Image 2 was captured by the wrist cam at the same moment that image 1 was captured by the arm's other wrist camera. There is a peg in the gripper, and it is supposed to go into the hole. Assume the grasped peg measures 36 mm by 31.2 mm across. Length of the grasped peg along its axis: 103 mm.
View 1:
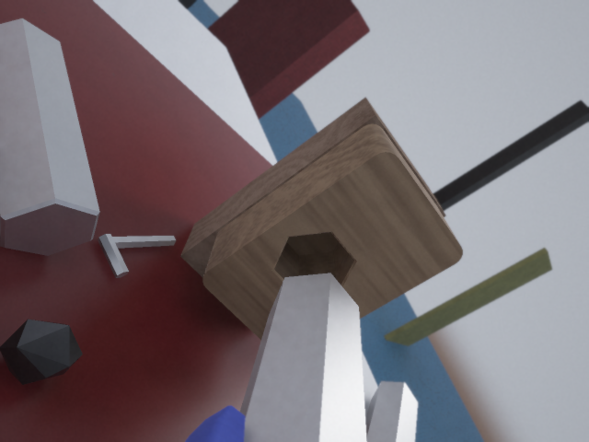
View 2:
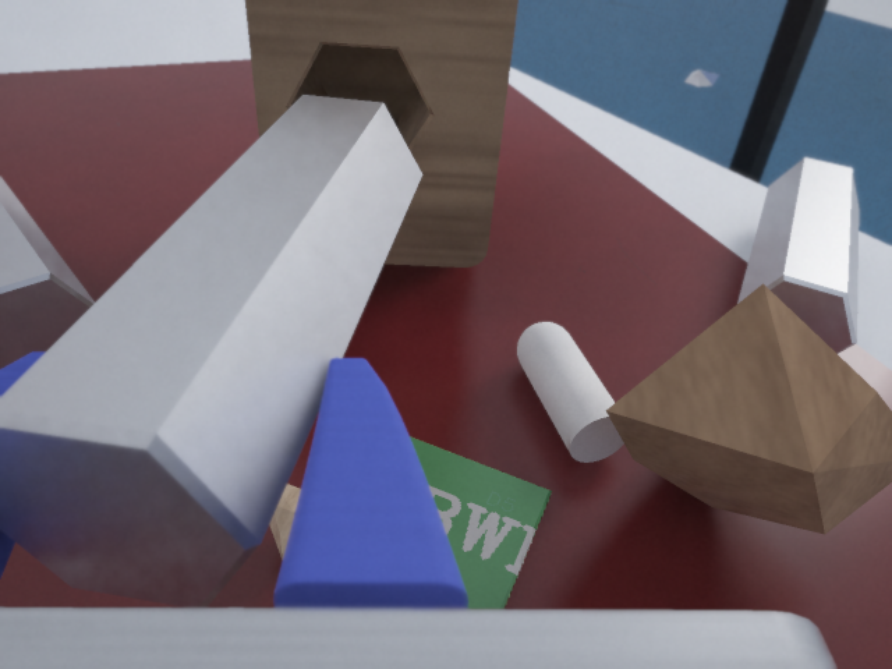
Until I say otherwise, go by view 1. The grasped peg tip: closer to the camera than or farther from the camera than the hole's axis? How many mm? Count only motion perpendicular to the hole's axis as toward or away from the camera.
0.1 mm closer

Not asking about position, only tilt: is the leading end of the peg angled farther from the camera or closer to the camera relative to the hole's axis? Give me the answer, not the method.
farther

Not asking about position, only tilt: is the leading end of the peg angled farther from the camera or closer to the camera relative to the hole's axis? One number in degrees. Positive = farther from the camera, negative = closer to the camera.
9

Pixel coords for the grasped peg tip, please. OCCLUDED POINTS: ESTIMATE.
x=313, y=309

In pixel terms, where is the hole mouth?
x=314, y=265

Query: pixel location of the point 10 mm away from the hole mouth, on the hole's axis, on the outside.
x=314, y=278

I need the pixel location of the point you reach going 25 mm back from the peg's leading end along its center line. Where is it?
x=308, y=345

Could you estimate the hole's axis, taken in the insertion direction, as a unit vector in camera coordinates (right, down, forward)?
[0.01, -0.46, 0.89]

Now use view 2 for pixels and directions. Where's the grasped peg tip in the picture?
x=347, y=164

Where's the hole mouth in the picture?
x=360, y=110

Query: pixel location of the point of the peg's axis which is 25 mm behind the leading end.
x=314, y=213

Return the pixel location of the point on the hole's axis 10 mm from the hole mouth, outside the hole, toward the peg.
x=357, y=125

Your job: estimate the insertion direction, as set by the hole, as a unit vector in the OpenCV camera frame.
[-0.02, -0.62, 0.78]

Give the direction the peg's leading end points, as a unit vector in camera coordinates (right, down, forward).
[0.15, -0.59, 0.79]

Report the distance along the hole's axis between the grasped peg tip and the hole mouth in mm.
31.1 mm

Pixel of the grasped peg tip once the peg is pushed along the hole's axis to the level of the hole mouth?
x=358, y=113

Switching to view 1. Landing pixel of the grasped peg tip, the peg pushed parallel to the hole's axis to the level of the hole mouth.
x=311, y=265
